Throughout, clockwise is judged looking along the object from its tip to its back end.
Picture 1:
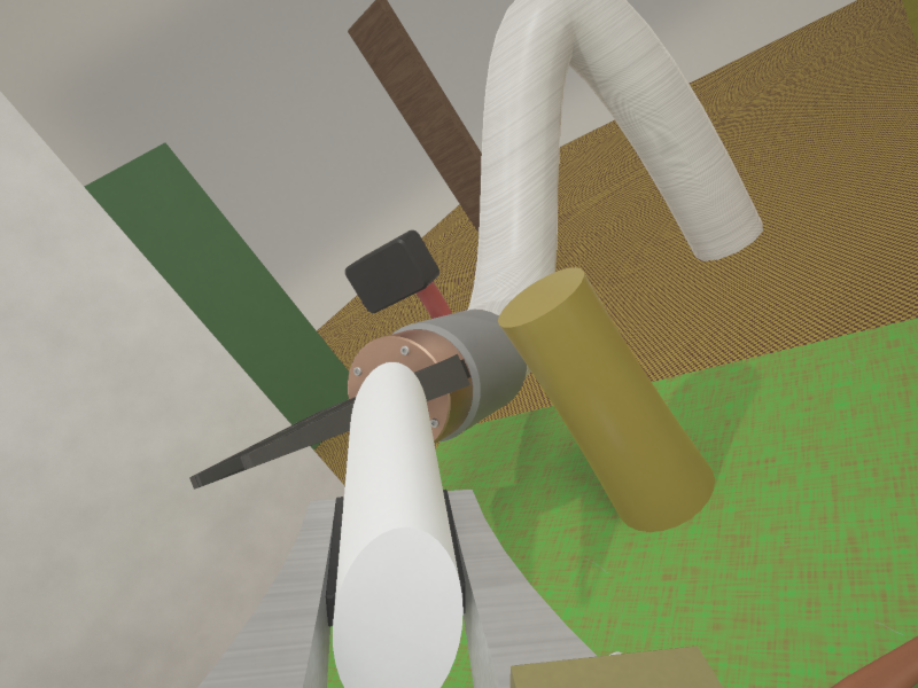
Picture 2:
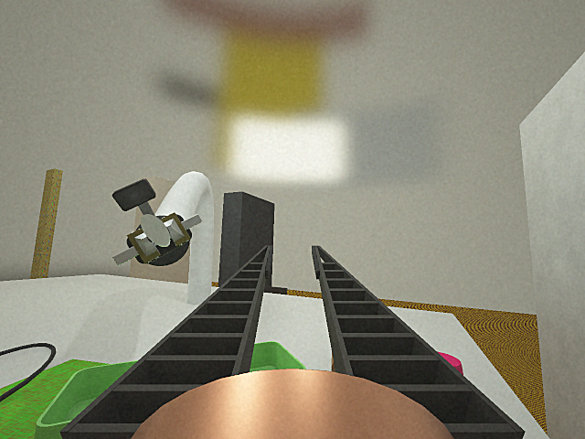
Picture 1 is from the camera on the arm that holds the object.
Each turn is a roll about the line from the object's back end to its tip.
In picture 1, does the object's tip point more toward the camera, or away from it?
Away
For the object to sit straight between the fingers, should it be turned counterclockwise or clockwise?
Clockwise
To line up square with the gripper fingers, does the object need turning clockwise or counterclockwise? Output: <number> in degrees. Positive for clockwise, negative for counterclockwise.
5
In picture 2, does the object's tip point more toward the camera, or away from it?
Toward
